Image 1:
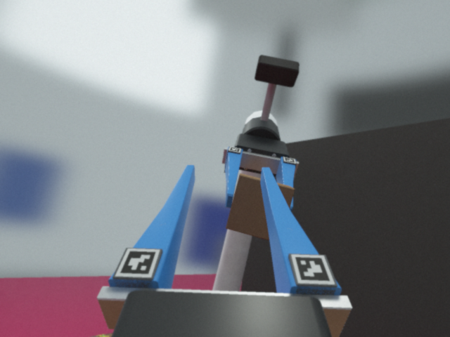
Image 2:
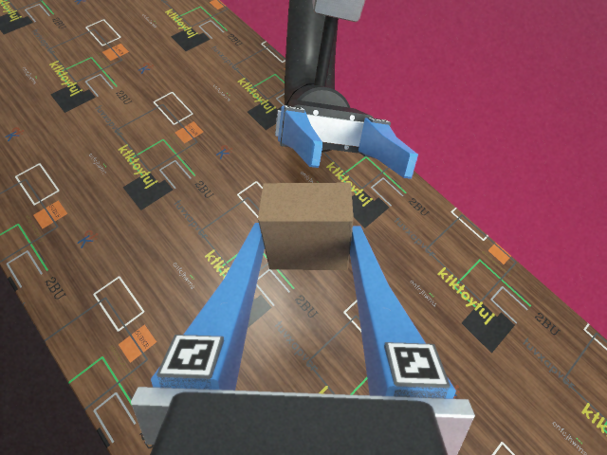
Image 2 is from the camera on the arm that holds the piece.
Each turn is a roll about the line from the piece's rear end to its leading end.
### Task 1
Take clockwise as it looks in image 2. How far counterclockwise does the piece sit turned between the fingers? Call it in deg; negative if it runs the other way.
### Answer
3
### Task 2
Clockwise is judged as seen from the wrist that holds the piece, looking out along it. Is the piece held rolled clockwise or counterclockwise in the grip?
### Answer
Counterclockwise
